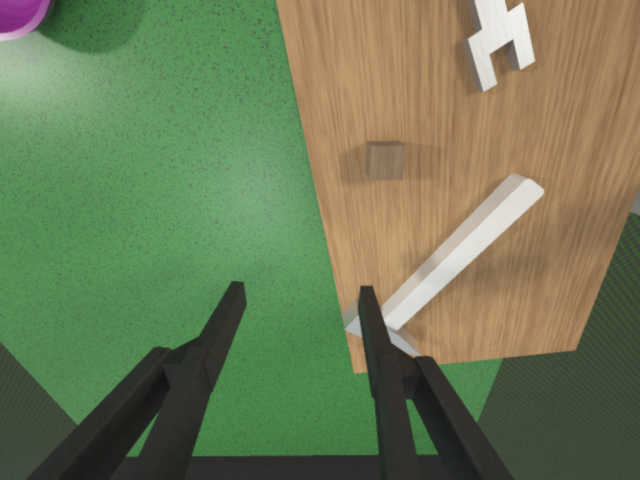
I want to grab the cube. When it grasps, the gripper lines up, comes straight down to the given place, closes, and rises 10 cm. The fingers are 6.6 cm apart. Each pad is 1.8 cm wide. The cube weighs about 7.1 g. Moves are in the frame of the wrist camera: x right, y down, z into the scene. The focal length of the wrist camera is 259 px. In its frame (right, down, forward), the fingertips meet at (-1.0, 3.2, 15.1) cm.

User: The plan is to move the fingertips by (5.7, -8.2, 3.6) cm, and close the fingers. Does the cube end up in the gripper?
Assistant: Yes

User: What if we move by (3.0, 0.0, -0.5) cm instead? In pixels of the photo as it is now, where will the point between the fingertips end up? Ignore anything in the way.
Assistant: (354, 297)

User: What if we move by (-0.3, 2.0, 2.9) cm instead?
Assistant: (300, 314)

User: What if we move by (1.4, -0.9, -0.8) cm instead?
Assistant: (325, 282)

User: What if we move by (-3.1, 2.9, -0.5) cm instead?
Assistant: (247, 349)
